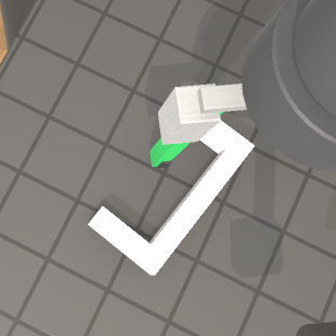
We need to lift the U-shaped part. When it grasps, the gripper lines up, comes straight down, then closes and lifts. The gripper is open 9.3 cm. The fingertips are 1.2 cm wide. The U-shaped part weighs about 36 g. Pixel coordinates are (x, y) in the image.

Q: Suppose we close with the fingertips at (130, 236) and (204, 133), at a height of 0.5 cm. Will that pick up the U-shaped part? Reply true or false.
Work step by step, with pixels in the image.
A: Way in: a finger hits the U-shaped part at (217, 134).
Answer: false
